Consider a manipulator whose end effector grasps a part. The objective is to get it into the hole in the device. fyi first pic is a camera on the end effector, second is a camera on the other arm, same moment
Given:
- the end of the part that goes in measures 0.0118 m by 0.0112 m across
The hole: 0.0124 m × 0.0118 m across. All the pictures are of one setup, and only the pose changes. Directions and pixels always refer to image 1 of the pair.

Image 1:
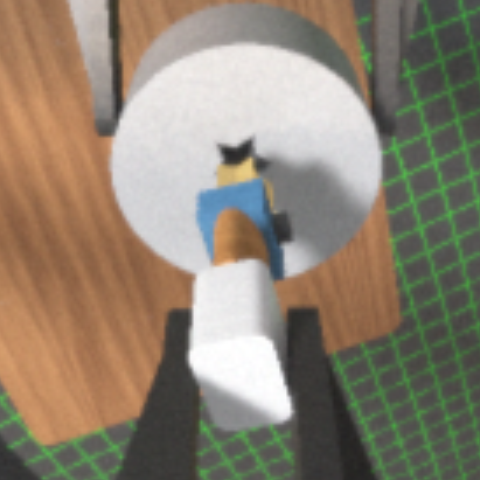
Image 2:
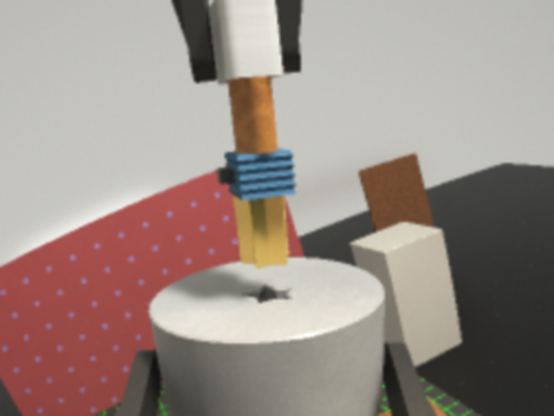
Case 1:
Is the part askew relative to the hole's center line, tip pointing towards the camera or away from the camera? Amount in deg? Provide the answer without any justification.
0.0°
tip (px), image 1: [241, 180]

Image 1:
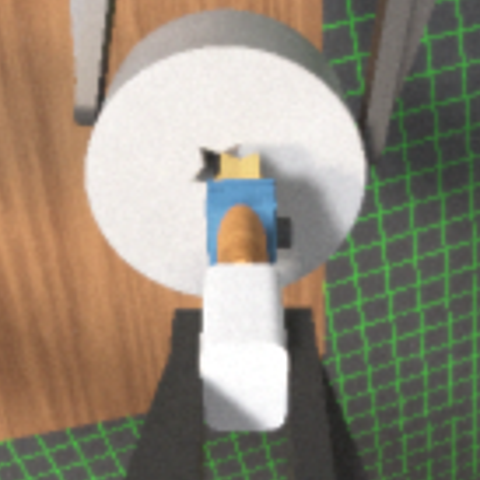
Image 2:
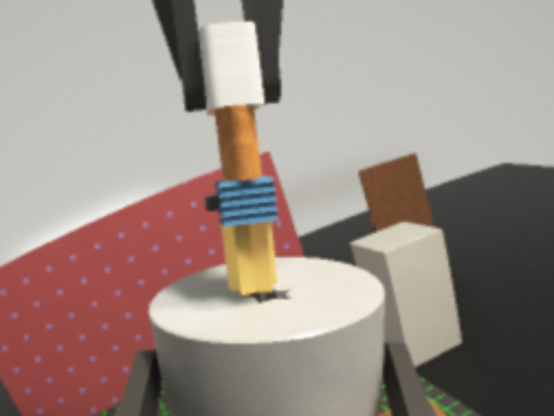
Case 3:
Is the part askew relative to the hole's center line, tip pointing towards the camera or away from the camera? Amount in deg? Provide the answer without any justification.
5.1° towards
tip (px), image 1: [240, 173]

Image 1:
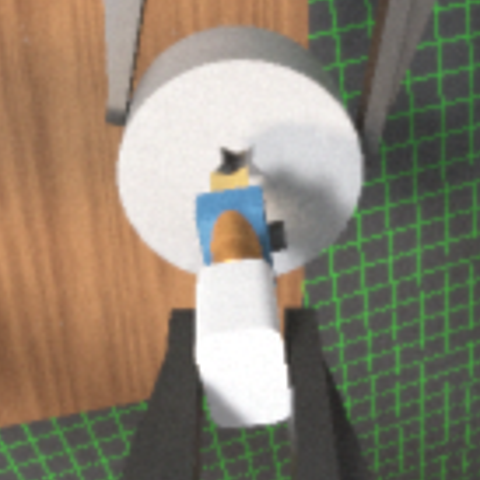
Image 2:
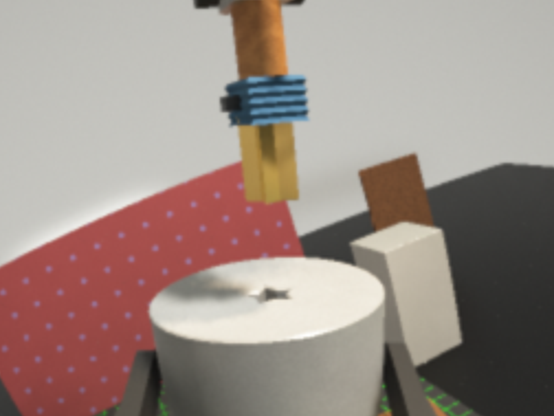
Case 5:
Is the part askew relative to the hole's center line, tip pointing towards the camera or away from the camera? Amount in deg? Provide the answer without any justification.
0.1° away
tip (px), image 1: [232, 190]
